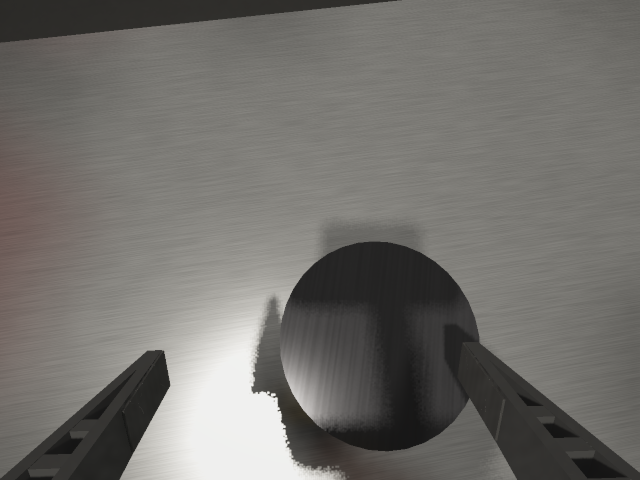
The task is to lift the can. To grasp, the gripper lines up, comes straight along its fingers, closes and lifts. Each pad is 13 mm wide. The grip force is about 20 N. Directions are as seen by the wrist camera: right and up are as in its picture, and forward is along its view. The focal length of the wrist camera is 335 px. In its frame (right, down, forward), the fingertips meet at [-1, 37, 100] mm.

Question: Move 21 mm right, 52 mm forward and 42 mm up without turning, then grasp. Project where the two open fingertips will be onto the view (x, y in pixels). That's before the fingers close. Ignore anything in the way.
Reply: [267, 230] and [459, 227]

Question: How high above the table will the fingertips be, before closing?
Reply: 95 mm

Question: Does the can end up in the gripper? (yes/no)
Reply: no
